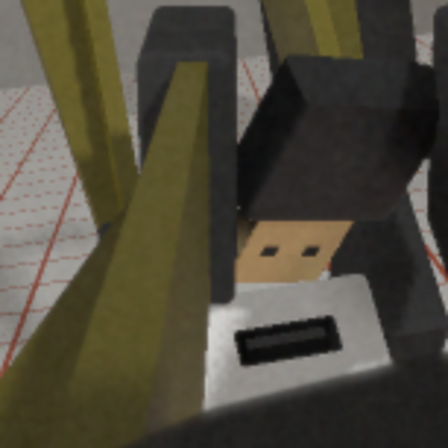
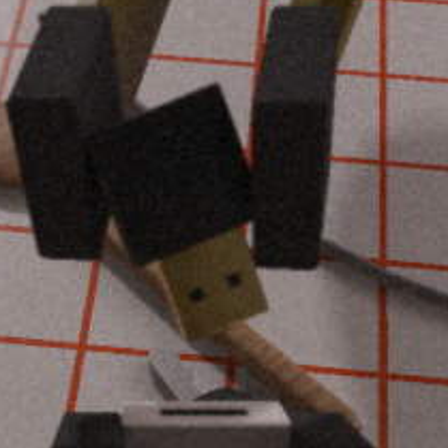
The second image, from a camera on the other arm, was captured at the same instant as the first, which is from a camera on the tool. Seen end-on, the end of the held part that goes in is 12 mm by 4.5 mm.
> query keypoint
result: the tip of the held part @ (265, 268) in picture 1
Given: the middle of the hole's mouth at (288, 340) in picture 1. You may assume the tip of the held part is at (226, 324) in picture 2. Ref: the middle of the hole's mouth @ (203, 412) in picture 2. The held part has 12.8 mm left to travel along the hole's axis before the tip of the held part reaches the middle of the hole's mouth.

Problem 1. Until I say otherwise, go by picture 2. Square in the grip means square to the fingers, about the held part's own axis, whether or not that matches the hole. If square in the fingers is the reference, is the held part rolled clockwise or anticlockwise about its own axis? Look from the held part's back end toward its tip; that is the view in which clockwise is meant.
Anticlockwise
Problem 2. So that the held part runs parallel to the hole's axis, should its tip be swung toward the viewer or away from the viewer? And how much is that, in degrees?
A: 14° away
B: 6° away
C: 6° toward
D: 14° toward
C
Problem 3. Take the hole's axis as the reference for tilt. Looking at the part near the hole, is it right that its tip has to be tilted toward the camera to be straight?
Yes
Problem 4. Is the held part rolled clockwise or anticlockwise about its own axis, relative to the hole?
Anticlockwise
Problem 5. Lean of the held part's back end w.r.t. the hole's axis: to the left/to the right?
Left
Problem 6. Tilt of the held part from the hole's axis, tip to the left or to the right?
Right
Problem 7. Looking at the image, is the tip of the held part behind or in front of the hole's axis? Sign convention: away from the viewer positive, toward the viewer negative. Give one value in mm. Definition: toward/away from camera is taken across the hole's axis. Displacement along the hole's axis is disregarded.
-2
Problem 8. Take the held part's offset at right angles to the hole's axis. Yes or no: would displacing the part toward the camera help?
No
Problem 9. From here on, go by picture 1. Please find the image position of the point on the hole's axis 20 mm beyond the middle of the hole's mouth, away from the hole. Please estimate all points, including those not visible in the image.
(296, 245)
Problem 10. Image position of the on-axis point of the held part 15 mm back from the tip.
(316, 179)
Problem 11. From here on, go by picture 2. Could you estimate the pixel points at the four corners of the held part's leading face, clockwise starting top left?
(183, 337), (263, 304), (271, 310), (188, 344)
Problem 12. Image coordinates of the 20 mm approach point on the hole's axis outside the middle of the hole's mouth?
(206, 268)
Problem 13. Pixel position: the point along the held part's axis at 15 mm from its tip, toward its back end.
(188, 218)
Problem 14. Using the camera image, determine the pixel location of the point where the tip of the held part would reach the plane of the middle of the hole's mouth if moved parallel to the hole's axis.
(224, 416)
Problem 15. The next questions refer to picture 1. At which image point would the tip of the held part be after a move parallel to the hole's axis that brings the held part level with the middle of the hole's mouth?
(261, 327)
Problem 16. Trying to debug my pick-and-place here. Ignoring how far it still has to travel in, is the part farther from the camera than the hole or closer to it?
Farther
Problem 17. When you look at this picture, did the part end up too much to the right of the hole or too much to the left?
left
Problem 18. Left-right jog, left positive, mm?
-3 mm
